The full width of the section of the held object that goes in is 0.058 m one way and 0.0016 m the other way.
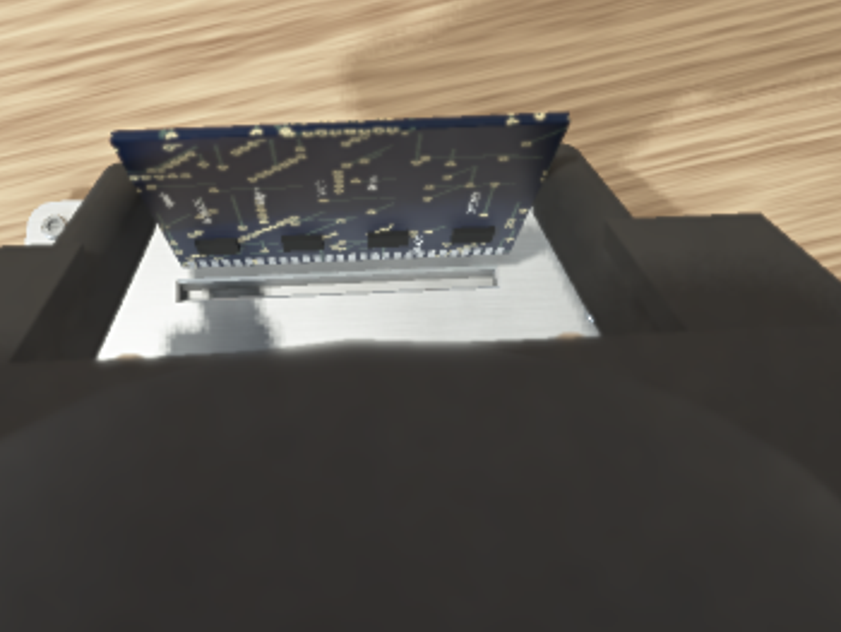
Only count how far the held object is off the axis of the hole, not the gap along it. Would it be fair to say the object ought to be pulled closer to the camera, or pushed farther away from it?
pulled
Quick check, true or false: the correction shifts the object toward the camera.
True
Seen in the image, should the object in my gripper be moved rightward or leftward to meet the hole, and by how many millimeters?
Leftward, 1.7 mm
